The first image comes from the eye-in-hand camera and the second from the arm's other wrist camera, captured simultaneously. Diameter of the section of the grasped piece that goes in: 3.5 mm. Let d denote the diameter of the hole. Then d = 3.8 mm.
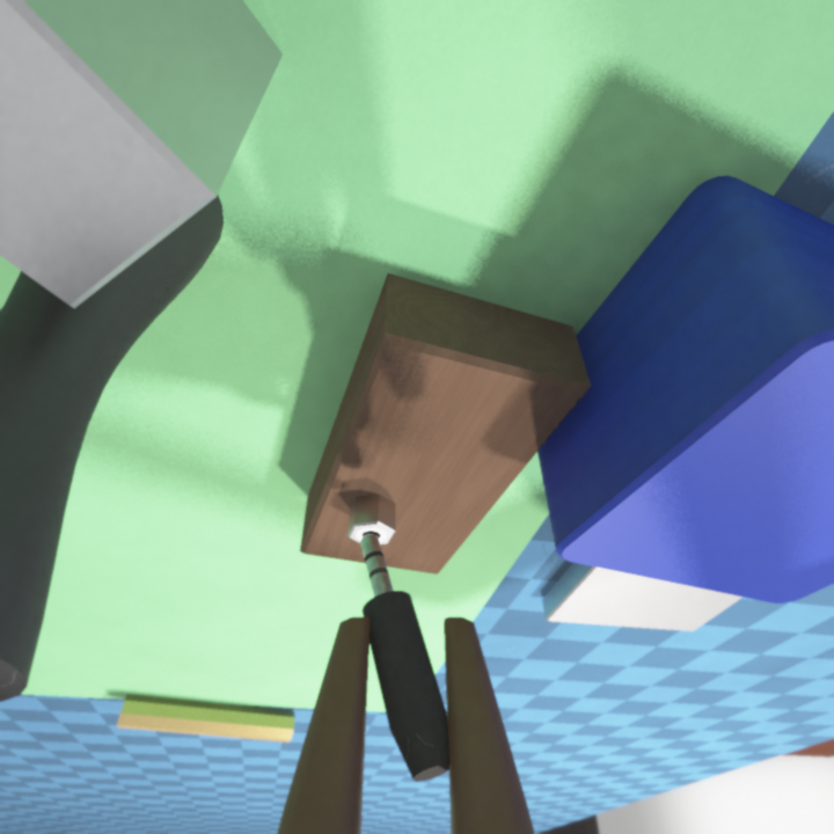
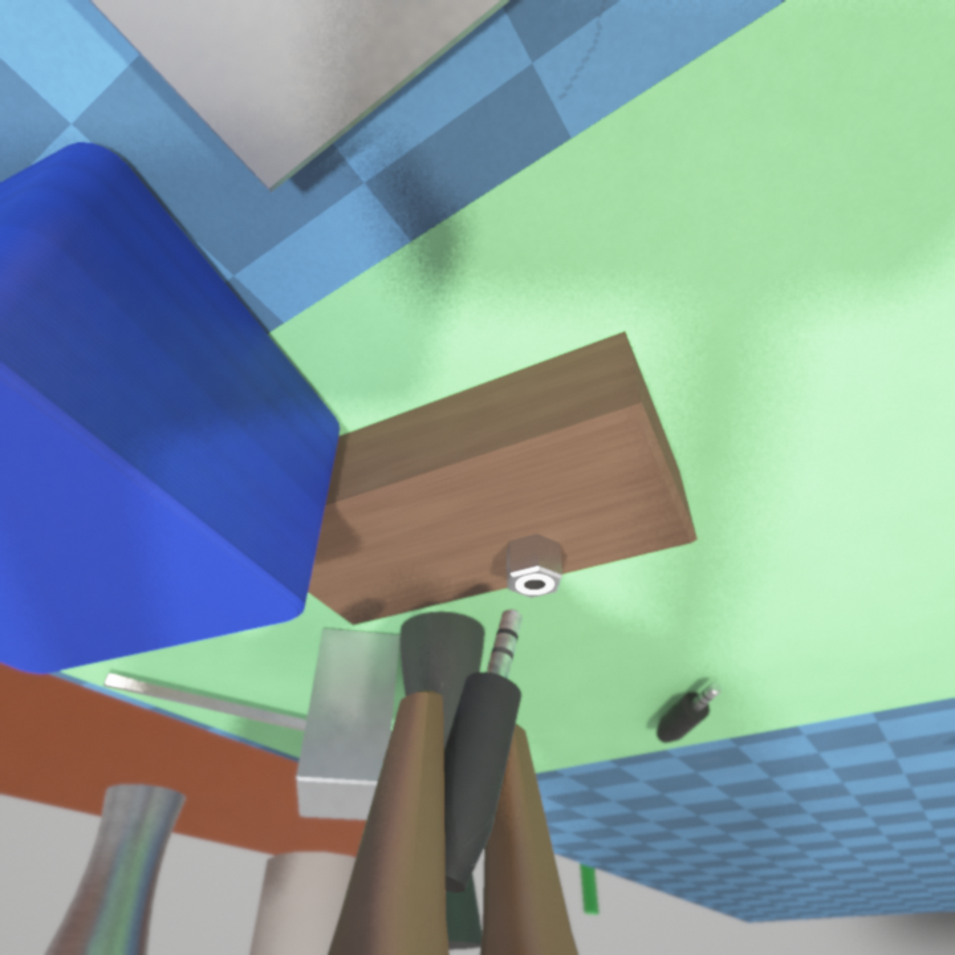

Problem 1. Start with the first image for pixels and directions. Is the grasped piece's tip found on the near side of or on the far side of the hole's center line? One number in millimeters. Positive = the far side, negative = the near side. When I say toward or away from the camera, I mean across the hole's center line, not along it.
-5.0

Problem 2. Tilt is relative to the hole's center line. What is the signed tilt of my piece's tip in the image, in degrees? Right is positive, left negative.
-15°

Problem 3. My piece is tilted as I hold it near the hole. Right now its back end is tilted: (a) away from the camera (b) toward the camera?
b
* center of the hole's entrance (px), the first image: [371, 535]
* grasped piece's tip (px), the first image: [368, 537]
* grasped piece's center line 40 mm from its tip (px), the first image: [432, 772]
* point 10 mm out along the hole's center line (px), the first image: [368, 582]
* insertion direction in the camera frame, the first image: [-0.01, -0.75, 0.66]
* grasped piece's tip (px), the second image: [512, 613]
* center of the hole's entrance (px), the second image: [534, 584]
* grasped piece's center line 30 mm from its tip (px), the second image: [464, 797]
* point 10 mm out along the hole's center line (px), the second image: [538, 641]
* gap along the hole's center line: 3.4 mm
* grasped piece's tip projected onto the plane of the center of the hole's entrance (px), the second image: [512, 595]
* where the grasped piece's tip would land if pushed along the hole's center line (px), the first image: [369, 522]

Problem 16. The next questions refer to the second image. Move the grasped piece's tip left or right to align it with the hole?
right

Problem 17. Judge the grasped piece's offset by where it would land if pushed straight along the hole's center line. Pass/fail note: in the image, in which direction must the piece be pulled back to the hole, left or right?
Right
